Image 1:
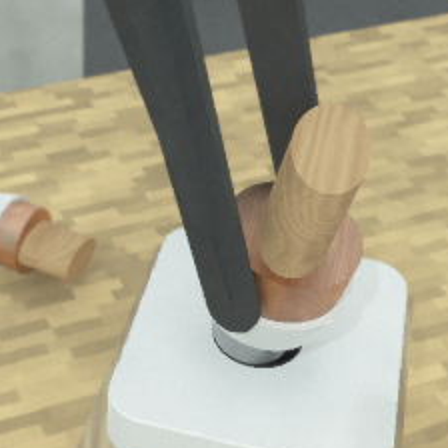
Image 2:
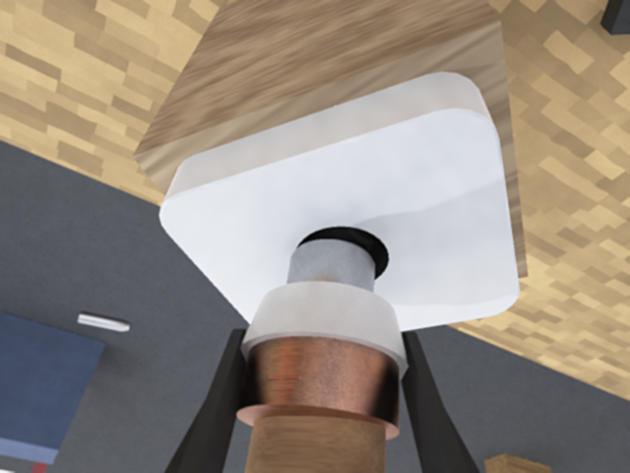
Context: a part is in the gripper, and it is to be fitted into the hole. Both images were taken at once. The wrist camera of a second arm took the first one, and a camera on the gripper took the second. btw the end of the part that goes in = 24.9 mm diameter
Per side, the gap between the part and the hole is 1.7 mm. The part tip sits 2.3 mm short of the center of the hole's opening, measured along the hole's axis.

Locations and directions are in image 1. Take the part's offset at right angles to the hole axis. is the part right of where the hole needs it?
no
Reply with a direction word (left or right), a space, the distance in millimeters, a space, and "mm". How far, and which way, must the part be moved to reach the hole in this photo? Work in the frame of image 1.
right 2 mm
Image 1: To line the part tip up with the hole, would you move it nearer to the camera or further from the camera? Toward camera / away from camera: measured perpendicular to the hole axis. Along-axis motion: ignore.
further
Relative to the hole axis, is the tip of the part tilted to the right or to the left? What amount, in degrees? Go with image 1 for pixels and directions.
8° left
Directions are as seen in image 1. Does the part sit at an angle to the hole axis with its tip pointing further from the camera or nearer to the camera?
further
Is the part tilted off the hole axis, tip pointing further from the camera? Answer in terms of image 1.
yes
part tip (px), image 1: [249, 332]
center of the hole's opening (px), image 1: [257, 334]
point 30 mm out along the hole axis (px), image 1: [273, 261]
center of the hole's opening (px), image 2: [341, 259]
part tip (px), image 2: [332, 261]
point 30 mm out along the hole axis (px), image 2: [340, 349]
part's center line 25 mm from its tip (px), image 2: [324, 343]
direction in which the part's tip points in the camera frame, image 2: [0.10, -0.82, 0.56]
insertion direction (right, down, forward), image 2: [0.05, -0.72, 0.70]
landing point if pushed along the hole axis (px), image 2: [332, 256]
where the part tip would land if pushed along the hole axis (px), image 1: [248, 337]
